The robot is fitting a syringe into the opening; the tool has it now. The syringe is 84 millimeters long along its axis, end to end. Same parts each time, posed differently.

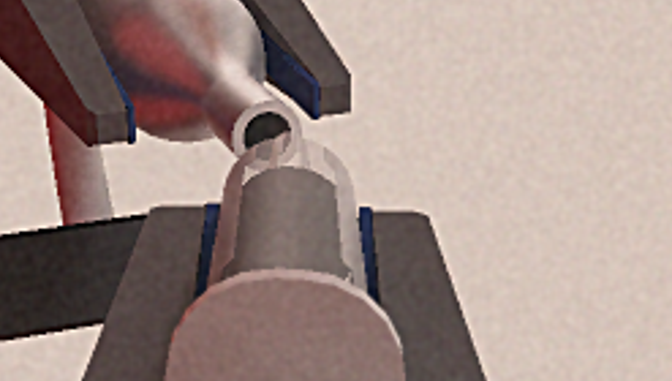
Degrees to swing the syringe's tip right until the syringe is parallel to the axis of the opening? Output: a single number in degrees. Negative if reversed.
-19.3
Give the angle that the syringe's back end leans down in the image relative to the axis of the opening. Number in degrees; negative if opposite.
0.9
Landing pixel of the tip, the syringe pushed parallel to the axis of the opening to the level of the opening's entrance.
[260, 122]

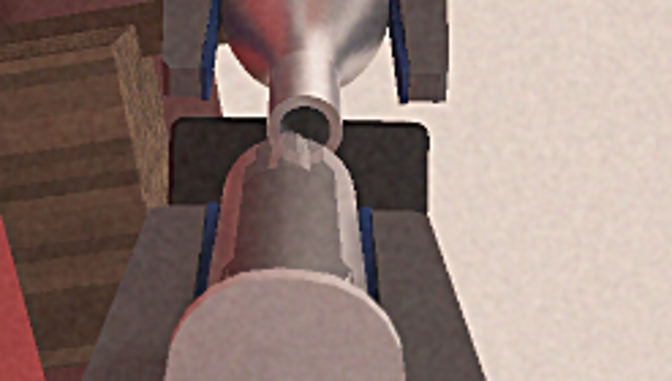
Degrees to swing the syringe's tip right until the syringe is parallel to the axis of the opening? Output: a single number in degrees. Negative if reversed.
0.2
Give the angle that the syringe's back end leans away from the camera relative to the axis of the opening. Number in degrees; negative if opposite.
-7.6
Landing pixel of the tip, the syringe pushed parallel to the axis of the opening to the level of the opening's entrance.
[290, 129]

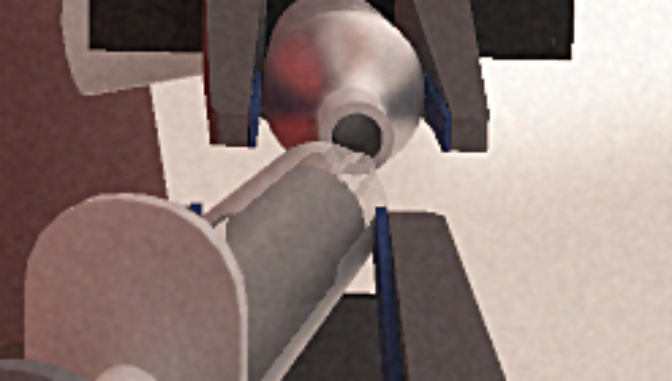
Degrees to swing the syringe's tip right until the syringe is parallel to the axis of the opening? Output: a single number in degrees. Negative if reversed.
-15.9
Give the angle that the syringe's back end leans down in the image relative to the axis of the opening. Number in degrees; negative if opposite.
2.7
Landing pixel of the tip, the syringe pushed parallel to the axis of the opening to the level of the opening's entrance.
[354, 154]

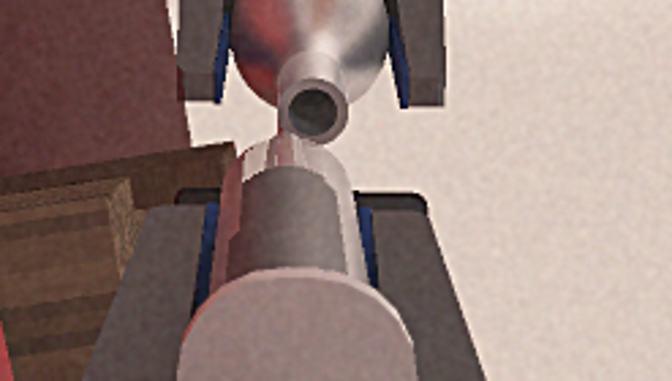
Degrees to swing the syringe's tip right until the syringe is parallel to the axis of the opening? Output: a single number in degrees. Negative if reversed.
1.1
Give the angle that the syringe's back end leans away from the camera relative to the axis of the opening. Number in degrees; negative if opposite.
0.1
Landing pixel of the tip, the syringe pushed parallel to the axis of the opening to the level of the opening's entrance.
[286, 112]

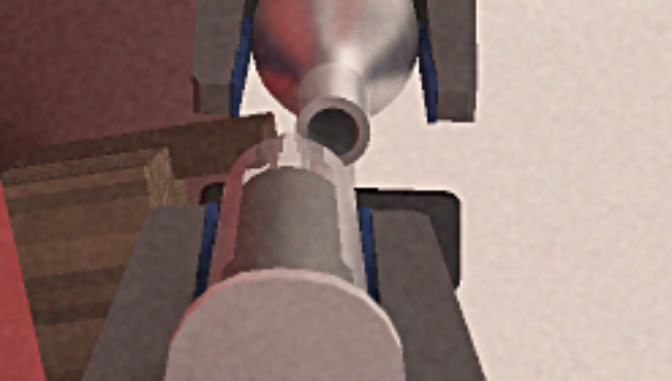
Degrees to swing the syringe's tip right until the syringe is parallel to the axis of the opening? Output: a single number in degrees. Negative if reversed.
1.9
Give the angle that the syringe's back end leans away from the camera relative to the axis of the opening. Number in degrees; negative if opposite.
-1.5
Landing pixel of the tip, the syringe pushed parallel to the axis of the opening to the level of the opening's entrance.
[291, 132]
